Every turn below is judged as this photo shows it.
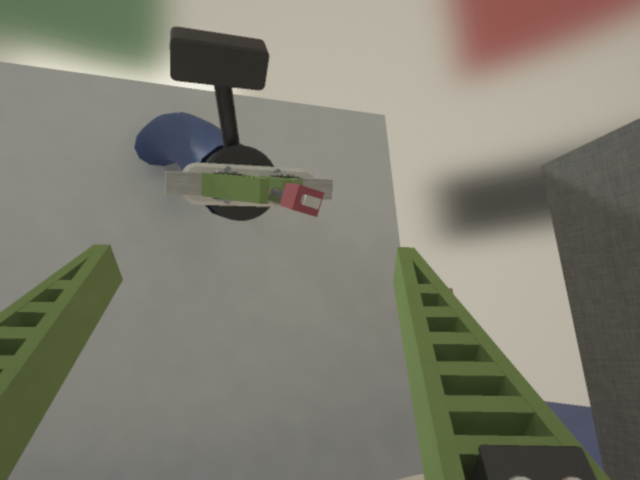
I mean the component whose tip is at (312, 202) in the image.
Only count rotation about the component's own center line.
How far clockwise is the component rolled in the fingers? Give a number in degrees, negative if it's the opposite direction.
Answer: 14.5

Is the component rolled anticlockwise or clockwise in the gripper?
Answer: clockwise
